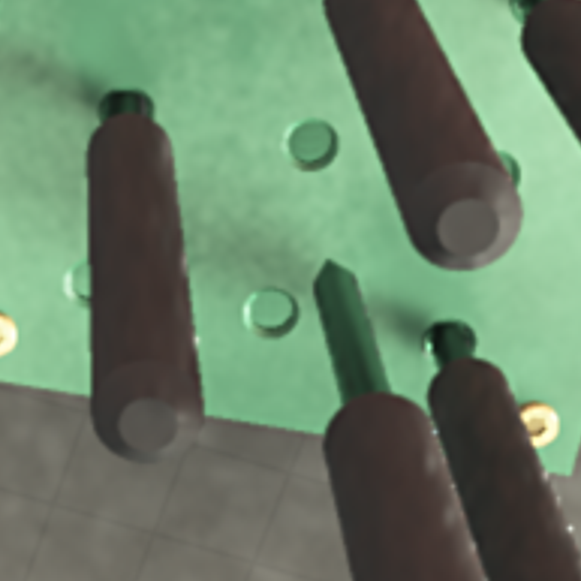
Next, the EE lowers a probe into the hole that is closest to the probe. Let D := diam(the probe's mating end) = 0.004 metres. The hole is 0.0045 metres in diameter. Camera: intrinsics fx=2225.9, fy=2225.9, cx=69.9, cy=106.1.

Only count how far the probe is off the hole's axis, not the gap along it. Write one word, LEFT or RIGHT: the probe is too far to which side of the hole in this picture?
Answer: LEFT

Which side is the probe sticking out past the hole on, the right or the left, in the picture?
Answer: left
